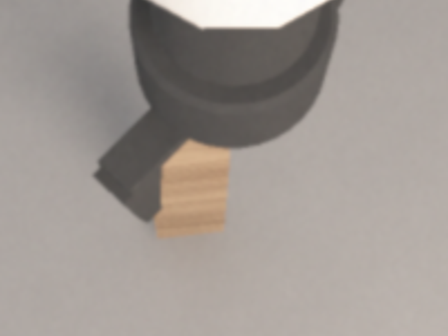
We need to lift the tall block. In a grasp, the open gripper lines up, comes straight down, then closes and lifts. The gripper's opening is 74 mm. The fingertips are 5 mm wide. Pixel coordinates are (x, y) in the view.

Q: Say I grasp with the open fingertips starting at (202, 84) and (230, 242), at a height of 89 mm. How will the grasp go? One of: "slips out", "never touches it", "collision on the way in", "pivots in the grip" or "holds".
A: holds
